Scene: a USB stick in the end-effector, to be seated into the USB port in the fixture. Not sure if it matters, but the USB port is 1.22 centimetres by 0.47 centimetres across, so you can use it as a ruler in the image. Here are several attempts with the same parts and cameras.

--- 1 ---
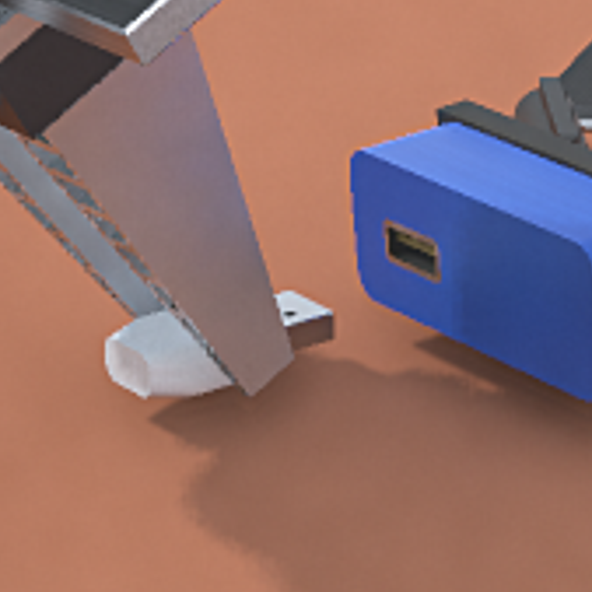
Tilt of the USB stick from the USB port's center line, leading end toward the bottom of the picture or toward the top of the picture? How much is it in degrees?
2 degrees down

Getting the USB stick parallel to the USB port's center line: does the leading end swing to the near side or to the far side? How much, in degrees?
0 degrees

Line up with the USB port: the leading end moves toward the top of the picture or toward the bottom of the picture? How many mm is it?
4 mm up

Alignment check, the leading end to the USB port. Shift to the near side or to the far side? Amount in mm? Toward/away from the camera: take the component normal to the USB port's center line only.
14 mm to the near side

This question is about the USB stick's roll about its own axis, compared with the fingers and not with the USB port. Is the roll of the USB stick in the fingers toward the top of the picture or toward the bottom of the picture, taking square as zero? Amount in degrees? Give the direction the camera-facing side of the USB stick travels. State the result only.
0 degrees
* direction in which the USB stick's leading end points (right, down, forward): [0.82, -0.26, 0.50]
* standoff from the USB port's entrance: 11 mm

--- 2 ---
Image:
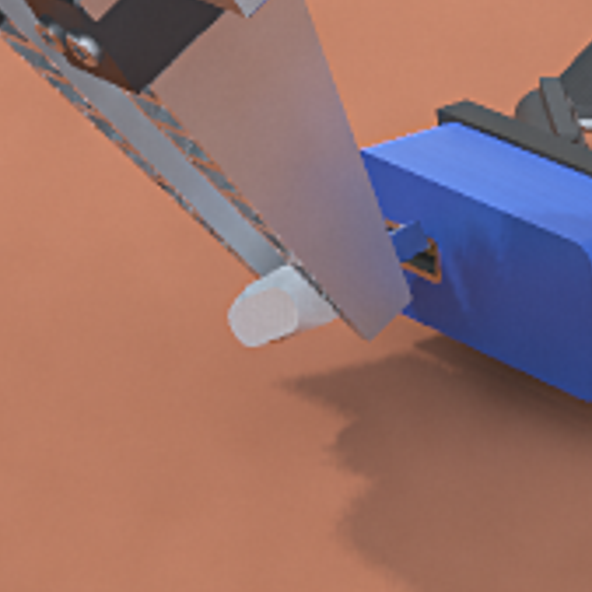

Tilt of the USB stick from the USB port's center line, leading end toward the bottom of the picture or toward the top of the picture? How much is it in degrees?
7 degrees up

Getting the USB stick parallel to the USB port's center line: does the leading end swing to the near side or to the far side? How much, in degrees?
18 degrees to the near side

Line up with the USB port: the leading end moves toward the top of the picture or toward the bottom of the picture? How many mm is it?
2 mm down

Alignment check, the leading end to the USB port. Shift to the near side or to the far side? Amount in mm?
1 mm to the far side

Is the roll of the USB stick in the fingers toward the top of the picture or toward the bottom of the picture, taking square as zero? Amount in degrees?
27 degrees up
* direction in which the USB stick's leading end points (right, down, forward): [0.58, -0.36, 0.73]
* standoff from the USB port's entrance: 3 mm

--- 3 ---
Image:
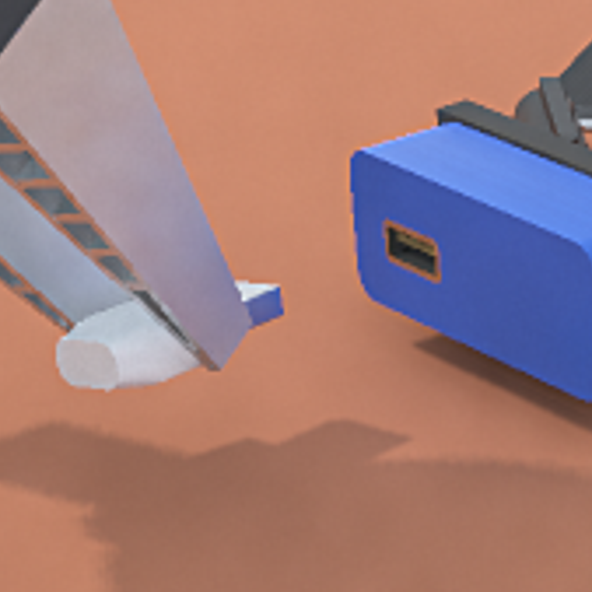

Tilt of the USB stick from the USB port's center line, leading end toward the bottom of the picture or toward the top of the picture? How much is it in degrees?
3 degrees up

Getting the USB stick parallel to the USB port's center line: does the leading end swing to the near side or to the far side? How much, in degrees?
10 degrees to the near side

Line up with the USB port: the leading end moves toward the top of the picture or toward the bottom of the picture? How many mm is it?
0 mm

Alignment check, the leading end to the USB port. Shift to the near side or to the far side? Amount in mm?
3 mm to the far side

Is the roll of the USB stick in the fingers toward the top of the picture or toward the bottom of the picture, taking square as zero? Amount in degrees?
4 degrees down
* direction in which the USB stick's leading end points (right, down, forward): [0.70, -0.32, 0.64]
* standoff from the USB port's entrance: 29 mm

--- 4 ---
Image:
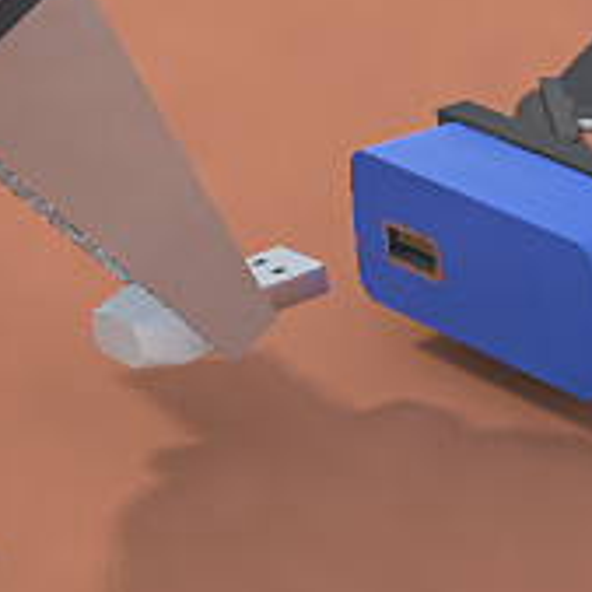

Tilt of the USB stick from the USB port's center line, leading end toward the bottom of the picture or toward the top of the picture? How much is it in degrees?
3 degrees up

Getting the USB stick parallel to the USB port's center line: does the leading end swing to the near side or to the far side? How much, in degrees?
1 degree to the far side

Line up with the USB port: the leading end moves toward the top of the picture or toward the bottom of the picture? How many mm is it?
2 mm down

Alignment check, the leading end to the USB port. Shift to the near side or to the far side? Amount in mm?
3 mm to the far side

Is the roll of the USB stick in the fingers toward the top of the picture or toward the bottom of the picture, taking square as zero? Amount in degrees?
2 degrees down
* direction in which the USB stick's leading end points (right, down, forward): [0.81, -0.33, 0.48]
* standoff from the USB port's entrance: 20 mm

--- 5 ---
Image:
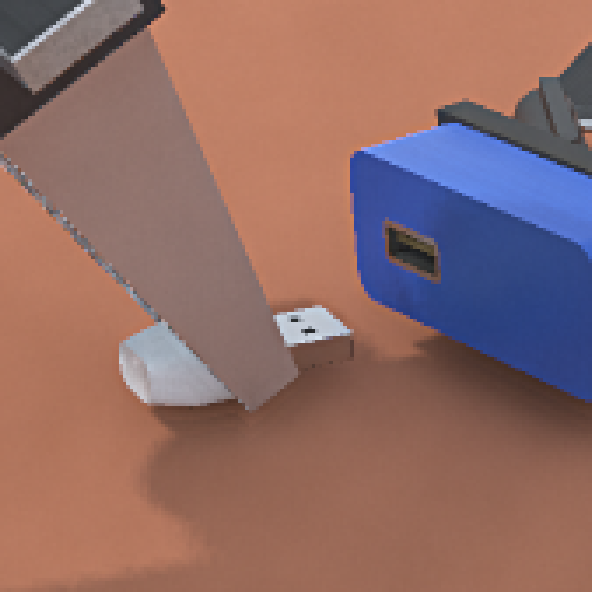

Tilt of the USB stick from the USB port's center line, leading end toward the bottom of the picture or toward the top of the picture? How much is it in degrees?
6 degrees down

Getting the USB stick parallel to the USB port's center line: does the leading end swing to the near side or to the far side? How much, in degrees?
10 degrees to the far side

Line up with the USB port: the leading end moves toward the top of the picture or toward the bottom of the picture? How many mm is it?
8 mm up

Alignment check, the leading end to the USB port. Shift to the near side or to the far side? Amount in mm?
12 mm to the near side

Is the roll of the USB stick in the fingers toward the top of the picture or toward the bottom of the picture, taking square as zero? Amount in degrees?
1 degree down
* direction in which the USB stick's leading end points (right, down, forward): [0.92, -0.20, 0.35]
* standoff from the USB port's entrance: 9 mm

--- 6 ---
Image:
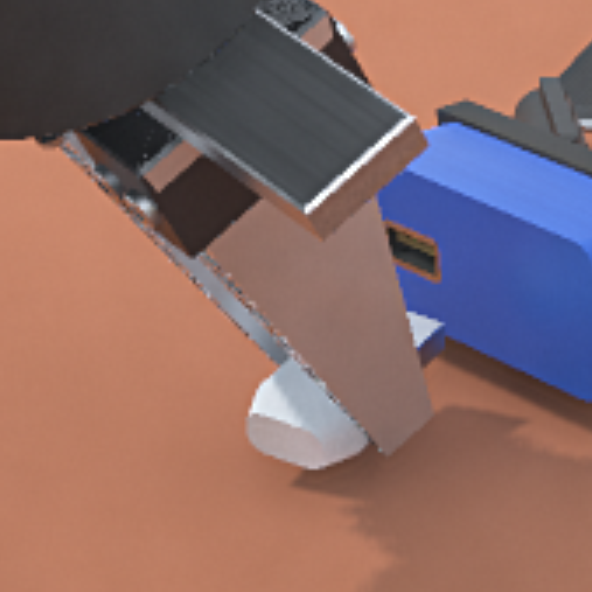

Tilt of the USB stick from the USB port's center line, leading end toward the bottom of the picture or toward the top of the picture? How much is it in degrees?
18 degrees up

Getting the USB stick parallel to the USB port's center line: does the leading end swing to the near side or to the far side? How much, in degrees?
14 degrees to the near side

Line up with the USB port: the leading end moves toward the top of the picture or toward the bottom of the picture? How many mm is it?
10 mm up

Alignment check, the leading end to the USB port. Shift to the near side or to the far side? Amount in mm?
10 mm to the far side

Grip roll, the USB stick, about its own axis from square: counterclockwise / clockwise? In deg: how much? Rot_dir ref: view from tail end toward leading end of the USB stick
2 degrees clockwise
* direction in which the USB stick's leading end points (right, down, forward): [0.54, -0.54, 0.65]
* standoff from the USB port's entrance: 10 mm
